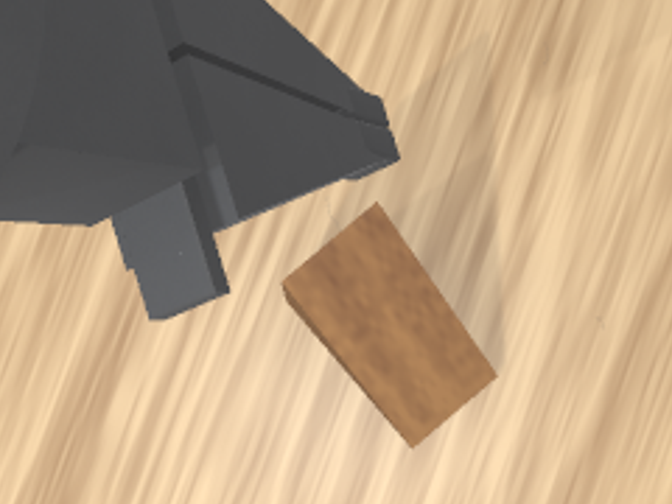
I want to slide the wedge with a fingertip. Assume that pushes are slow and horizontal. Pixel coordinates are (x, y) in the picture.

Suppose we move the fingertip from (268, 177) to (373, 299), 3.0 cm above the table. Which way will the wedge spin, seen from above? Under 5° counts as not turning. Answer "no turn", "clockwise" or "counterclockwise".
no turn
